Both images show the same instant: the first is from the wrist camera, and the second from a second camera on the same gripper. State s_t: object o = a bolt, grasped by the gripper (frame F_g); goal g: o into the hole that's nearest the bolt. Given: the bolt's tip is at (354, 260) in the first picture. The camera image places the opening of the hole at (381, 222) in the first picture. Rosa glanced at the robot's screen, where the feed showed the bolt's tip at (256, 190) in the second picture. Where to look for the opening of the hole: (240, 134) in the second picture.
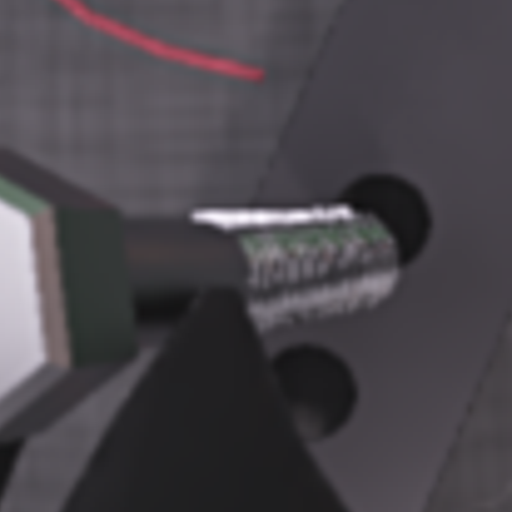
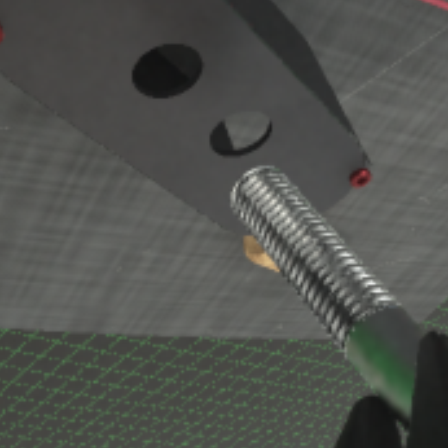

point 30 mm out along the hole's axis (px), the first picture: (368, 229)
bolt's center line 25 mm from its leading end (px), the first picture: (270, 269)
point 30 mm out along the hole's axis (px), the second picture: (286, 249)
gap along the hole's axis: 18.3 mm
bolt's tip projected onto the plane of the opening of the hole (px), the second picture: (230, 122)
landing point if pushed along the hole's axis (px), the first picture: (364, 252)
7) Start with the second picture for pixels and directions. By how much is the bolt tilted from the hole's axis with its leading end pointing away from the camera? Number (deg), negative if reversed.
+11
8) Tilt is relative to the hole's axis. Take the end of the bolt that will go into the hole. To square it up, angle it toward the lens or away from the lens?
Toward the lens
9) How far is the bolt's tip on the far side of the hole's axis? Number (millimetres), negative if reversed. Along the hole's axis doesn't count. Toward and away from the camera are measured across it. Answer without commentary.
-4.7
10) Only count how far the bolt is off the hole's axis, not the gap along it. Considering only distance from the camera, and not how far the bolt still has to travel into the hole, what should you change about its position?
Move it farther from the camera
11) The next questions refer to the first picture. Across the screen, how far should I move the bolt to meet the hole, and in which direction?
2.3 mm to the right
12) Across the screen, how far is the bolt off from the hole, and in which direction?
2.3 mm to the left
